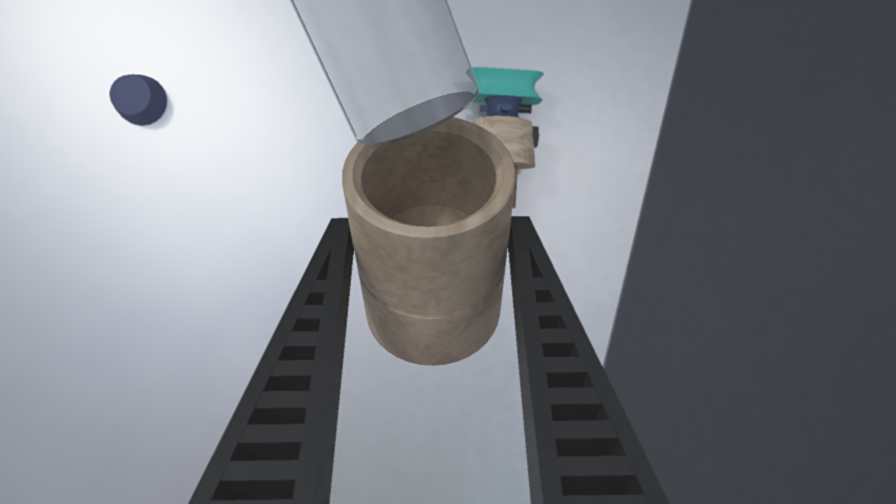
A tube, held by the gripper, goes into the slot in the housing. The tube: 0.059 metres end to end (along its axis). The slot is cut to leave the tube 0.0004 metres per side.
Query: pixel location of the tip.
(418, 117)
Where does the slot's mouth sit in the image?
(428, 169)
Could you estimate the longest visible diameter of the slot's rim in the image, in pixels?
136 px
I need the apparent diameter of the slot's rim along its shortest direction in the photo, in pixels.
95 px
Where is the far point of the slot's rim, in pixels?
(426, 125)
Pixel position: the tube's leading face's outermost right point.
(474, 94)
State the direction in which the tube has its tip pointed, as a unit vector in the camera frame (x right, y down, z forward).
[0.37, 0.83, 0.42]
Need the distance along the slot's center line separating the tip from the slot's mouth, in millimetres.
7.5 mm
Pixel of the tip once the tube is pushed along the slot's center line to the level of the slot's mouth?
(420, 144)
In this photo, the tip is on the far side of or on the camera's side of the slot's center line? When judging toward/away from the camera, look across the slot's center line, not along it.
far side
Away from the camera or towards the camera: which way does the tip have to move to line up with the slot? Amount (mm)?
towards, 7.8 mm
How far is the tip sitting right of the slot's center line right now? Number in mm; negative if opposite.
-1.6
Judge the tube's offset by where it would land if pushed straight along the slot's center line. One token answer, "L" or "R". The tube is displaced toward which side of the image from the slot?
L
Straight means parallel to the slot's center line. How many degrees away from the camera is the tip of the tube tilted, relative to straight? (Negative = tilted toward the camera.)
-25°
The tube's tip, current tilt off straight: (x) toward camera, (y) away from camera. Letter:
x
